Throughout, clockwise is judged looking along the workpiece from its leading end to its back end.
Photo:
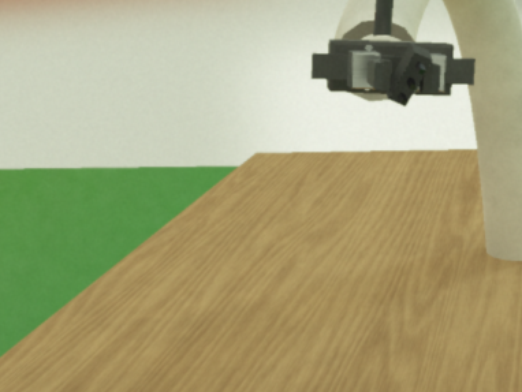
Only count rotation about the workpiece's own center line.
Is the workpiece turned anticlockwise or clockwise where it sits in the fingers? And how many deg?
clockwise, 23°
